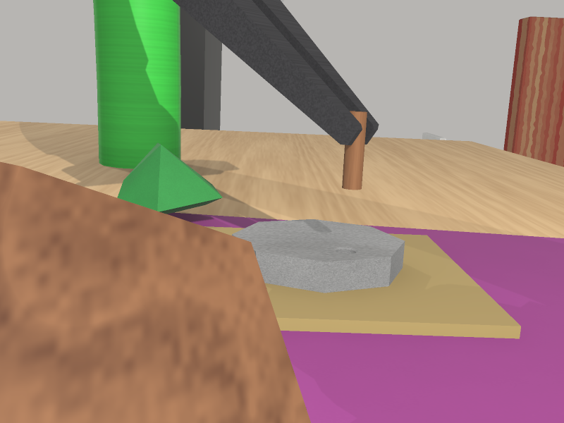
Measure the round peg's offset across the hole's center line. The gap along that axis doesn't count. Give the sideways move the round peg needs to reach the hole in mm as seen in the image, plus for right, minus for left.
-0.6 mm

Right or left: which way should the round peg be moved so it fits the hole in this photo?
left

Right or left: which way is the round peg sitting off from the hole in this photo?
right
